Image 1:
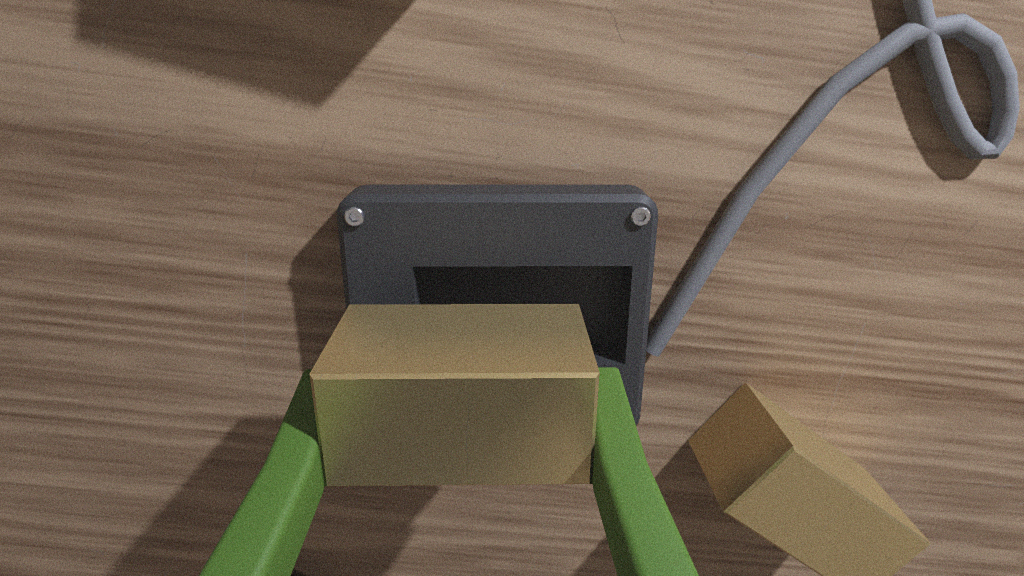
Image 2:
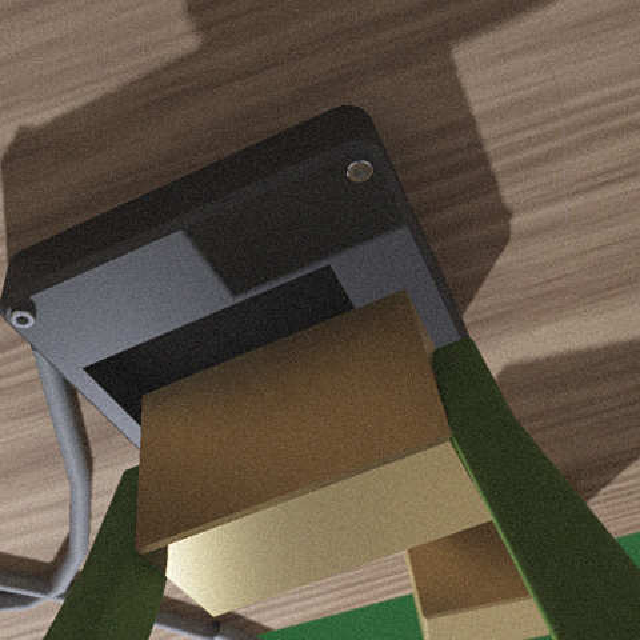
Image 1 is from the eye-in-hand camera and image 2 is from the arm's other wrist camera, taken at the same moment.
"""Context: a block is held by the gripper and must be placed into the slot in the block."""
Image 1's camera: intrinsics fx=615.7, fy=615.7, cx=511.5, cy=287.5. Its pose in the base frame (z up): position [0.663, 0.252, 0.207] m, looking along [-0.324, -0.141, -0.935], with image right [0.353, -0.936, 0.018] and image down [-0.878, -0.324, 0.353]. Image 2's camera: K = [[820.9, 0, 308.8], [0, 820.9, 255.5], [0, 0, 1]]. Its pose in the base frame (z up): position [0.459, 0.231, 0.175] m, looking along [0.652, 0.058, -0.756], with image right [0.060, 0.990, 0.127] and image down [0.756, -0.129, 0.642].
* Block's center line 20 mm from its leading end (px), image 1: (461, 391)
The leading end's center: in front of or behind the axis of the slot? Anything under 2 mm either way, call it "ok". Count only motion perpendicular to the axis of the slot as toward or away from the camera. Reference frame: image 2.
In front
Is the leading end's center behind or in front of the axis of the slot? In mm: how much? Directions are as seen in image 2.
8.2 mm in front
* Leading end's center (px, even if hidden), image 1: (465, 351)
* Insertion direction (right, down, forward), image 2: [-0.13, -0.64, 0.76]
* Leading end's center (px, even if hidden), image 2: (298, 381)
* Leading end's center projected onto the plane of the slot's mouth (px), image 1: (468, 326)
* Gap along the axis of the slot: 16.2 mm
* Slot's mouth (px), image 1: (522, 317)
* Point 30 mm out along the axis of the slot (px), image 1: (526, 366)
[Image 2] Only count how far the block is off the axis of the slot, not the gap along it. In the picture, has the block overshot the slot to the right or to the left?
It has overshot to the right.
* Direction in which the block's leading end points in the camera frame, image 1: [-0.02, -0.37, 0.93]
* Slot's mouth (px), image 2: (234, 358)
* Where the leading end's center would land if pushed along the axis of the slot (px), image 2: (289, 326)
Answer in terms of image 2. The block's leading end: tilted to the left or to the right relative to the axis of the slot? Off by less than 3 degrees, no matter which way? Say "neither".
neither
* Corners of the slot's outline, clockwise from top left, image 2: (81, 368), (329, 264), (380, 350), (153, 439)
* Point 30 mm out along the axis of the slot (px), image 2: (242, 467)
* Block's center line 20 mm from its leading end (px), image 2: (309, 459)
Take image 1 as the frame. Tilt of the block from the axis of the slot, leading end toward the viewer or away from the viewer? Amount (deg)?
1 degree toward
